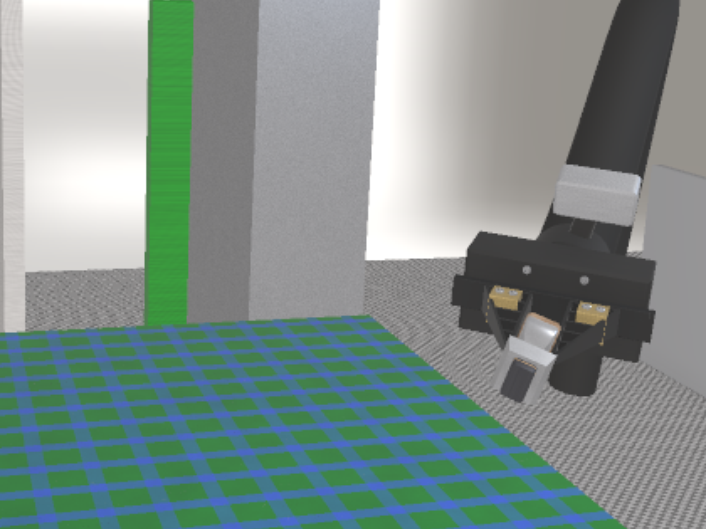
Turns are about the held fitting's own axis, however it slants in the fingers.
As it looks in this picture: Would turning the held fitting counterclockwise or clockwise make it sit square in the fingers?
Counterclockwise
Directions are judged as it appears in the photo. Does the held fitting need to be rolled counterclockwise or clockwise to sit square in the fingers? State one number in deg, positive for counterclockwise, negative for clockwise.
+14
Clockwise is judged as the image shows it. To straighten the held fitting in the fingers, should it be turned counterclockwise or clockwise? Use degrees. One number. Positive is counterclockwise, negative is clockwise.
+14
